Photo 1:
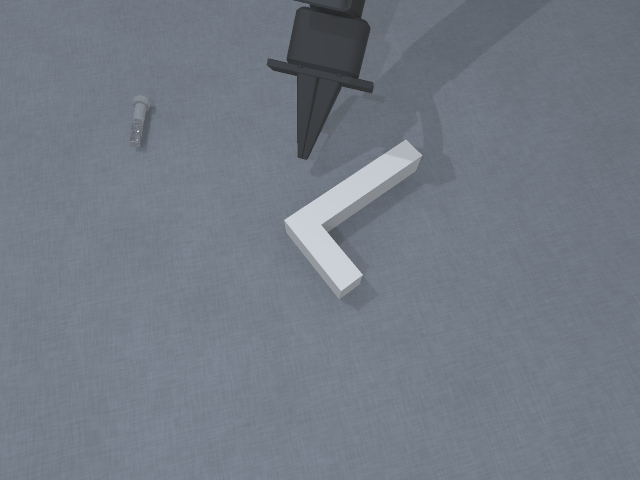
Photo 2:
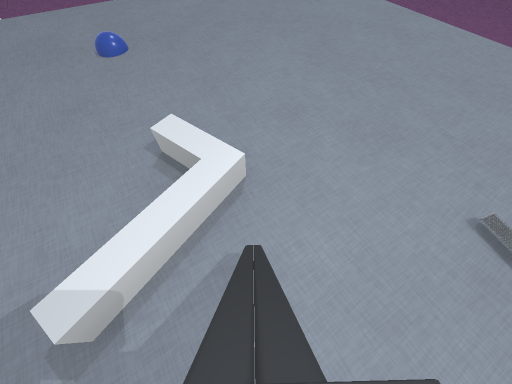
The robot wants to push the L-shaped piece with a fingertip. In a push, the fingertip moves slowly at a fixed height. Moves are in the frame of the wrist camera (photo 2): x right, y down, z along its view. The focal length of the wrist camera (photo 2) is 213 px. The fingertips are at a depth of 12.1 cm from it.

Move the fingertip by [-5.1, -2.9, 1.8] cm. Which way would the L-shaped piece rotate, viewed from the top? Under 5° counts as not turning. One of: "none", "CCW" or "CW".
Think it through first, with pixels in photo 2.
The push goes from [253, 247] to [176, 196].
In photo 2, it goes mostly left.
The center of mass is at [175, 198]. Projected to the push's height, it's at [172, 193].
The push's line passes through the center of mass.
Pushing left, through the center of mass, slides it with almost no turn.
Answer: none

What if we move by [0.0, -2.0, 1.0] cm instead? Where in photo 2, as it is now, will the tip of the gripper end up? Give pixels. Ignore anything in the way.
[253, 211]

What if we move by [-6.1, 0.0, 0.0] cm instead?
[146, 247]

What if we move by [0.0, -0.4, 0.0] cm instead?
[253, 241]
